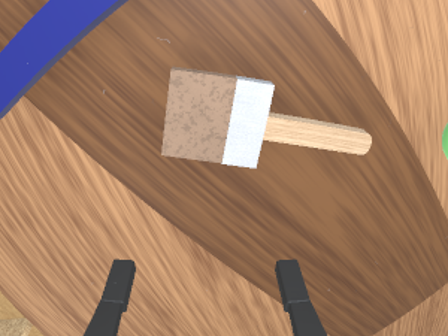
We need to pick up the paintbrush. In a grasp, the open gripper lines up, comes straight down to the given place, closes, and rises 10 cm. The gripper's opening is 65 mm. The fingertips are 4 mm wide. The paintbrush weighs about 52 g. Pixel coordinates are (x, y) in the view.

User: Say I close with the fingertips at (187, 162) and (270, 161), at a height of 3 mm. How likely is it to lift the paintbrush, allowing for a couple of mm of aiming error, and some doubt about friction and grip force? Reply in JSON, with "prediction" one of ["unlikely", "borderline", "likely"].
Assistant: {"prediction": "unlikely"}
